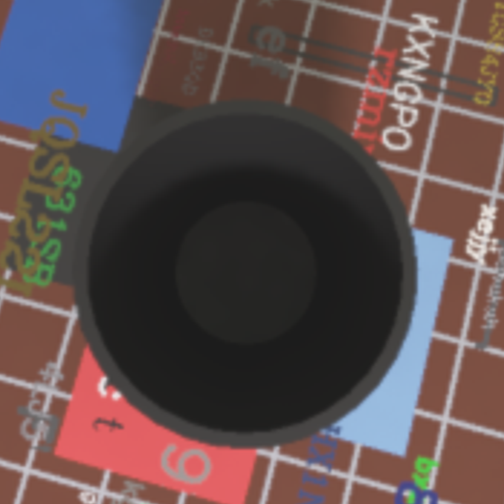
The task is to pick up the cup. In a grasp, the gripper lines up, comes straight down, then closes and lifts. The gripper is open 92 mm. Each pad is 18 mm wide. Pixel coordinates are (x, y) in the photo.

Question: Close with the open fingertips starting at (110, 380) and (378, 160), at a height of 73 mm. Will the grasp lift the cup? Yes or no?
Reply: Yes
